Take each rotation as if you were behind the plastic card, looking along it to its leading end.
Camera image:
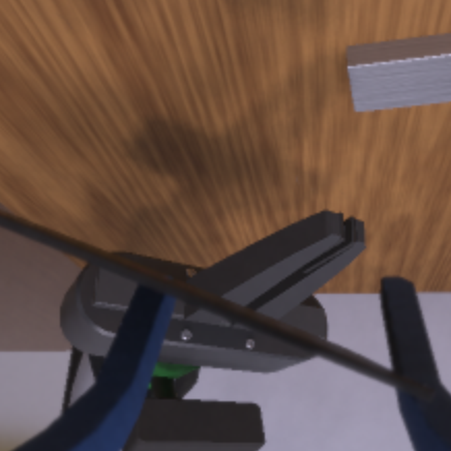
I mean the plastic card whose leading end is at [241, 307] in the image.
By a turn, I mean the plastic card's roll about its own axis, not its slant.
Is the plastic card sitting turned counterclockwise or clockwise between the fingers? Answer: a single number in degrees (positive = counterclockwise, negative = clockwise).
-22
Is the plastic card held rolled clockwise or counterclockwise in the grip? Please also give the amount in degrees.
22° clockwise
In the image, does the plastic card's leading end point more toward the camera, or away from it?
Away
